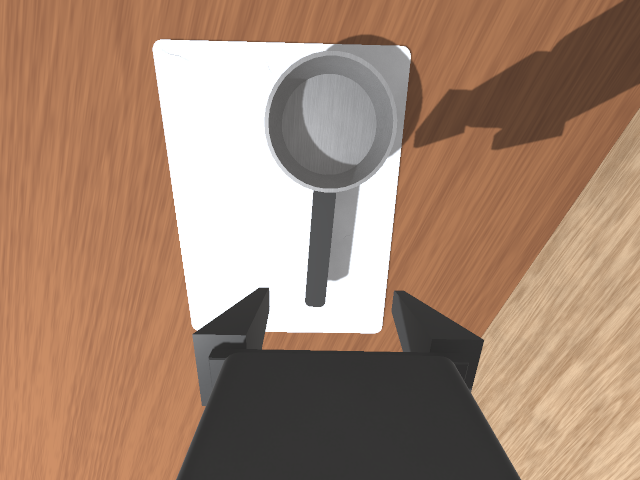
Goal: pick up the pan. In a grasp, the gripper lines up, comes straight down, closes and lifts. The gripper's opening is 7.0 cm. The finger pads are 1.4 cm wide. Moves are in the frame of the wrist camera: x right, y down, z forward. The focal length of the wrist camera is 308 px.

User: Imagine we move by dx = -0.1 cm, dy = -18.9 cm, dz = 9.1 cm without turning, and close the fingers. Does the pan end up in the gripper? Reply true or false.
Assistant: false
